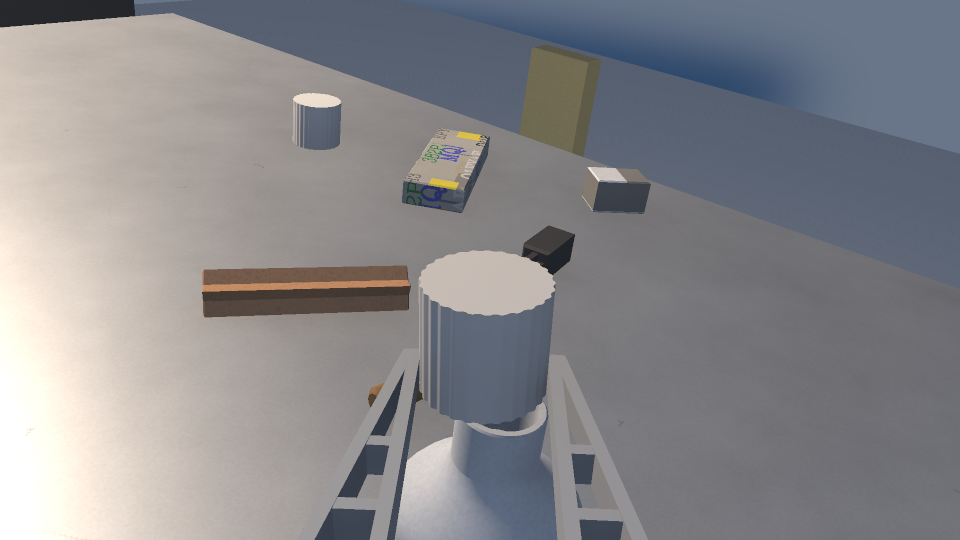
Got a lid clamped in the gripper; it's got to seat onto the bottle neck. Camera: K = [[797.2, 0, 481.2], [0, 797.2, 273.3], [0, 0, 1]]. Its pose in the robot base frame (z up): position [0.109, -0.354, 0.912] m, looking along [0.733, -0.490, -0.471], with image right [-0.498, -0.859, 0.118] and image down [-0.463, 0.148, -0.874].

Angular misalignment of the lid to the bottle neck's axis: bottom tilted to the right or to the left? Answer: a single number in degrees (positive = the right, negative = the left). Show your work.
Bottom at x=482, y=384
20 mm back along its center line: x=487, y=282
If it were straight, that would be at x=497, y=283
The difference has a component of 10.5 px to the left
At about 6.2 px/mm, that's 10.5 / 6.2 = 1.7 mm
Its upper end leans asin(1.7 / 20) = 5° that way, so its bottom points to the right
Final answer: 5

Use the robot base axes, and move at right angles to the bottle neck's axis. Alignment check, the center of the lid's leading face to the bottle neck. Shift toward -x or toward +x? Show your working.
Move to the right ≈ 4.1 mm, along [-0.59, -0.81, 0.00]
Move away from the viewer ≈ 1.0 mm, along [0.81, -0.59, 0.00]
x: 4.1 × -0.59 + 1.0 × 0.81 = -1.6 mm
Final answer: -x

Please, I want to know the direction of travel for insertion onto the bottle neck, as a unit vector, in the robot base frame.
[0.00, 0.00, -1.00]

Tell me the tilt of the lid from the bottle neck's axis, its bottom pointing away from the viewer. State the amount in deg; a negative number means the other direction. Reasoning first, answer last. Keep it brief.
Bottom at x=482, y=384
20 mm back along its center line: x=487, y=282
If it were straight, that would be at x=497, y=283
The difference has a component of 0.0 px toward the viewer
At about 2.98 px/mm, that's 0.0 / 2.98 = 0.0 mm
Its upper end leans asin(0.0 / 20) = 0° that way
Final answer: 0

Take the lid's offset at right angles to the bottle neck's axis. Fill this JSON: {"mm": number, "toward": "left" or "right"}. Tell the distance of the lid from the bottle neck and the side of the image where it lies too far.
{"mm": 4.1, "toward": "left"}

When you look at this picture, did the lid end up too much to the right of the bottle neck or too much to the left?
left

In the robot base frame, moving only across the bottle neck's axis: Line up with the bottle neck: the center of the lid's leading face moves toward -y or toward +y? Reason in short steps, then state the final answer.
Move to the right ≈ 4.1 mm, along [-0.59, -0.81, 0.00]
Move away from the viewer ≈ 1.0 mm, along [0.81, -0.59, 0.00]
y: 4.1 × -0.81 + 1.0 × -0.59 = -3.9 mm
Final answer: -y

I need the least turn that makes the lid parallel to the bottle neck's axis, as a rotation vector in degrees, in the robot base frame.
[4, -3, 0]

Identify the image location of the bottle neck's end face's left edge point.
x=457, y=399

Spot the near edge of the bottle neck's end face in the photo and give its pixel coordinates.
x=499, y=436

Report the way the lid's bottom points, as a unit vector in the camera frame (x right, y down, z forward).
[-0.03, 0.88, 0.47]

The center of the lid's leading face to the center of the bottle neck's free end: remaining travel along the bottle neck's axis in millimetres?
4.9 mm

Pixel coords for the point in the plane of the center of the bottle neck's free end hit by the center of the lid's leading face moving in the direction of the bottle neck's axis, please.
x=479, y=406

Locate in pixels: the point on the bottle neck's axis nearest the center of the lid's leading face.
x=506, y=384

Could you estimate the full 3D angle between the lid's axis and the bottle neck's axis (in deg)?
5
